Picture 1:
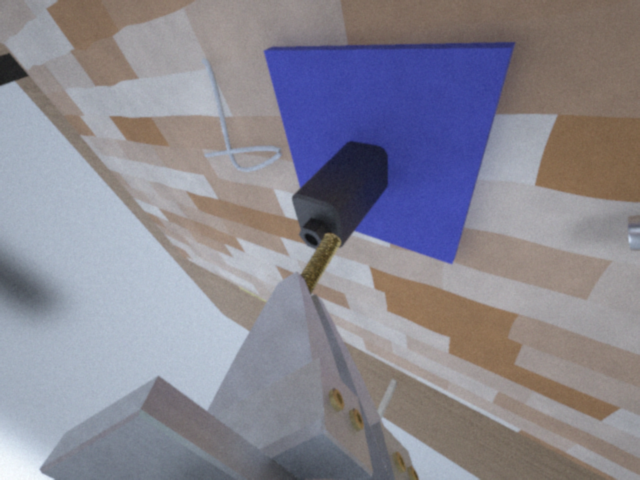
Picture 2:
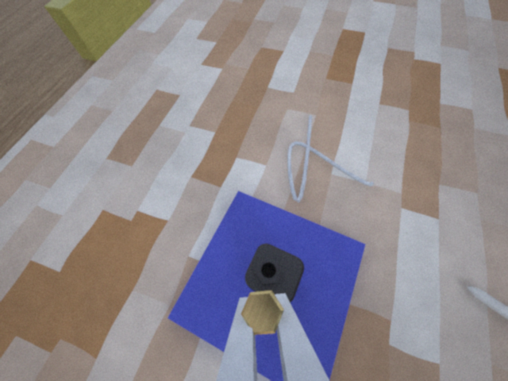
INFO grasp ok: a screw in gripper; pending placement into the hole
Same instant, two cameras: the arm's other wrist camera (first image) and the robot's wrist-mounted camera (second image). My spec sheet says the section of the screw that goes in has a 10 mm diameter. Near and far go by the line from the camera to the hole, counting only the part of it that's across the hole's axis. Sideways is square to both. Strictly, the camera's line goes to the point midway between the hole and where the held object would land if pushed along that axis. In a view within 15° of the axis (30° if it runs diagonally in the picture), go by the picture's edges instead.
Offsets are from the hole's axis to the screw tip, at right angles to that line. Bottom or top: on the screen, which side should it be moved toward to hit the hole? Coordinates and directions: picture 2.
top
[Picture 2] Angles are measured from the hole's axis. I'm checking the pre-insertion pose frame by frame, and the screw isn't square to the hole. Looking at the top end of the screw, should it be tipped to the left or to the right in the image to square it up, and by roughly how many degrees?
To the right, about 6°
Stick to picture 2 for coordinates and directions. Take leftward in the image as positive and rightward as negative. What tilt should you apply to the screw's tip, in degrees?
6°
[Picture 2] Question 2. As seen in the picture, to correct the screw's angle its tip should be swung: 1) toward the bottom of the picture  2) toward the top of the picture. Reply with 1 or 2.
1
